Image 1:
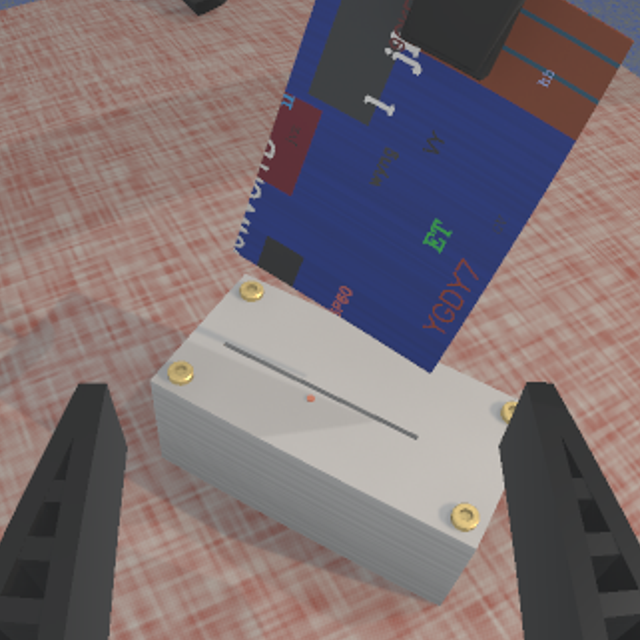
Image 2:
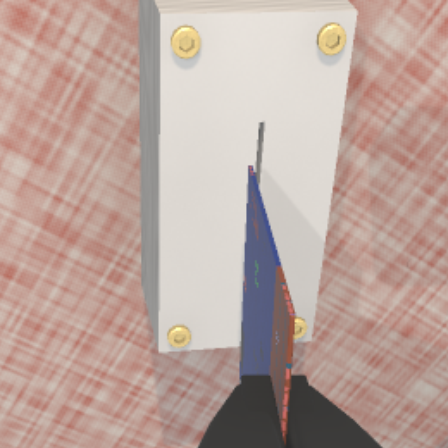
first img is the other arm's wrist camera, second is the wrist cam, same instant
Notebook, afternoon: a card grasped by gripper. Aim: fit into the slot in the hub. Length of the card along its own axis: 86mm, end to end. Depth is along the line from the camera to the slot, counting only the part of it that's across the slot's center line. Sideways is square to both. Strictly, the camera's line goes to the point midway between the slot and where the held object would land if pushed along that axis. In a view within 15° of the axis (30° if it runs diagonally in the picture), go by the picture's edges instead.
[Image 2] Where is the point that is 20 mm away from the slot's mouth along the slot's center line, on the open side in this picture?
(271, 268)
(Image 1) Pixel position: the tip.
(330, 310)
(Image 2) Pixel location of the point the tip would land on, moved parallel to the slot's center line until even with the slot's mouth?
(227, 237)
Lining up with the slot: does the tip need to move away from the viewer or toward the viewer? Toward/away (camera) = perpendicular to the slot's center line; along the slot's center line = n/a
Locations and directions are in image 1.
toward
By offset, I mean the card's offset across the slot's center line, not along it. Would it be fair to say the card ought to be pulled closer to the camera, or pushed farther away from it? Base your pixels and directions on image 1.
pulled
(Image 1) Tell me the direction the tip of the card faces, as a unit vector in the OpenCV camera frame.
[-0.28, 0.63, 0.72]
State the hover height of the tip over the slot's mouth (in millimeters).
21.0 mm
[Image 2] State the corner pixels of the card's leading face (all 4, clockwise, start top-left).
(248, 171), (252, 171), (242, 376), (239, 376)
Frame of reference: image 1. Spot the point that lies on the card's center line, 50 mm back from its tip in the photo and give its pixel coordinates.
(414, 129)
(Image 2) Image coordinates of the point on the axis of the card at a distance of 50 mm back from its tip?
(262, 372)
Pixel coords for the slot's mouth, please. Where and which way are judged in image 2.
(253, 228)
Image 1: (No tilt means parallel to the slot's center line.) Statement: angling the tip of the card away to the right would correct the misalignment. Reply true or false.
true
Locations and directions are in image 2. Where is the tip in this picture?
(245, 280)
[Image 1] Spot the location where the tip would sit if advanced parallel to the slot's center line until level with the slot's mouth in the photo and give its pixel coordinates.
(322, 367)
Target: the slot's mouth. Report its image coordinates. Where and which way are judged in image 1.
(317, 389)
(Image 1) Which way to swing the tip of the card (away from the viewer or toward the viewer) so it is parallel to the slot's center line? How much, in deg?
away, 4 degrees
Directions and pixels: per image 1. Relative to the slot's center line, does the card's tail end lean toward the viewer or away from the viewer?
away
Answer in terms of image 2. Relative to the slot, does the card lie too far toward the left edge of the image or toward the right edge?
It lies too far toward the left edge.
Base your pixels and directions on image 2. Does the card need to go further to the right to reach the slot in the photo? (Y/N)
Y
